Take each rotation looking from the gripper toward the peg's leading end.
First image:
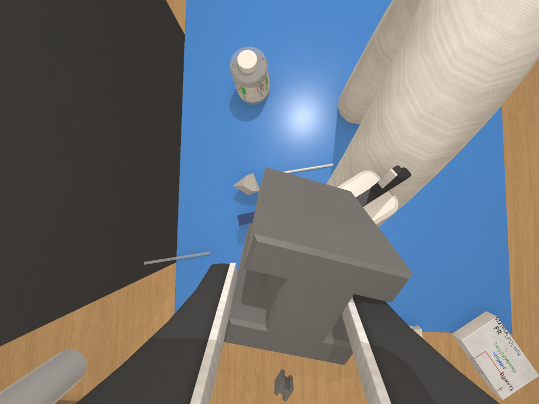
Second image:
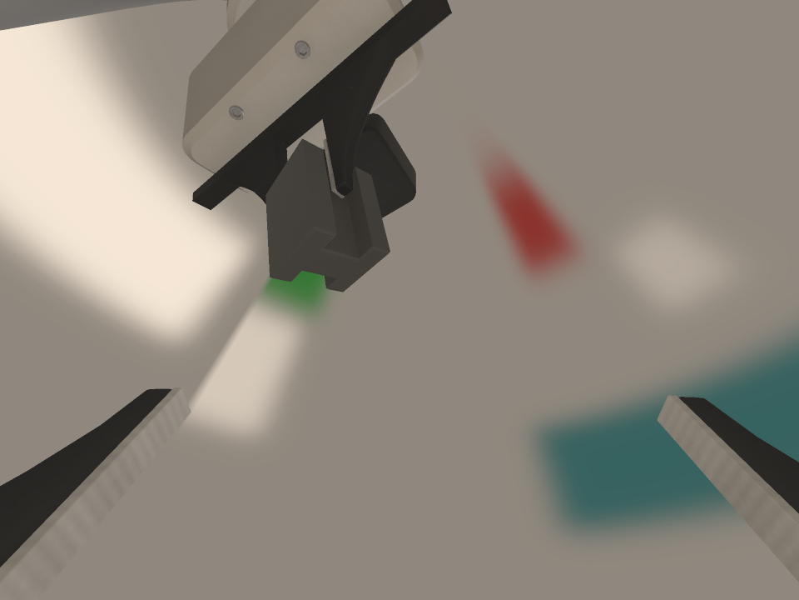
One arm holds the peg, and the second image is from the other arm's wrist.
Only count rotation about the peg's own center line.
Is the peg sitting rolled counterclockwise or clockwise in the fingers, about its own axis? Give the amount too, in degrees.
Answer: 16.0° clockwise
